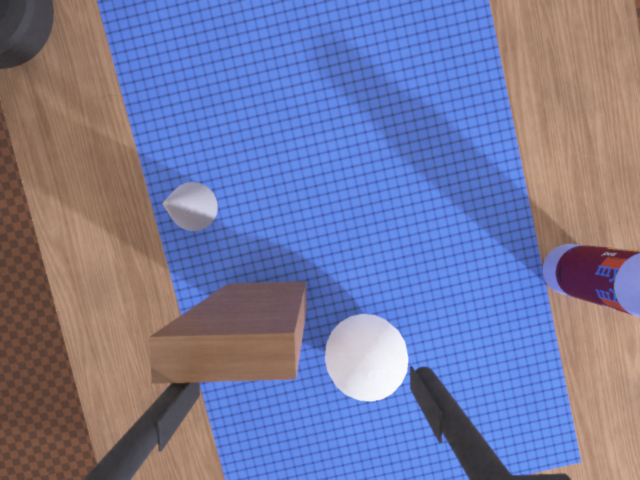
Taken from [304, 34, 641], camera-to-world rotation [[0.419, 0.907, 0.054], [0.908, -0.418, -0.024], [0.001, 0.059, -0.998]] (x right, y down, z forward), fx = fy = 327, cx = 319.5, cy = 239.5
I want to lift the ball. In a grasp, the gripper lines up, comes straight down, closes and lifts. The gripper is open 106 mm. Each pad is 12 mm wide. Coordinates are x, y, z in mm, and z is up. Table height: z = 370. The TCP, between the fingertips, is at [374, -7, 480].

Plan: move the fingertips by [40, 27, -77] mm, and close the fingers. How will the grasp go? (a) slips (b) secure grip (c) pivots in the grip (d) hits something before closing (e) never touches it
b

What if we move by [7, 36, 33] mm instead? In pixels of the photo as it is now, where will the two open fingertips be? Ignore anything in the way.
[257, 403] and [521, 396]

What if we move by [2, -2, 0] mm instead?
[196, 388] and [406, 382]
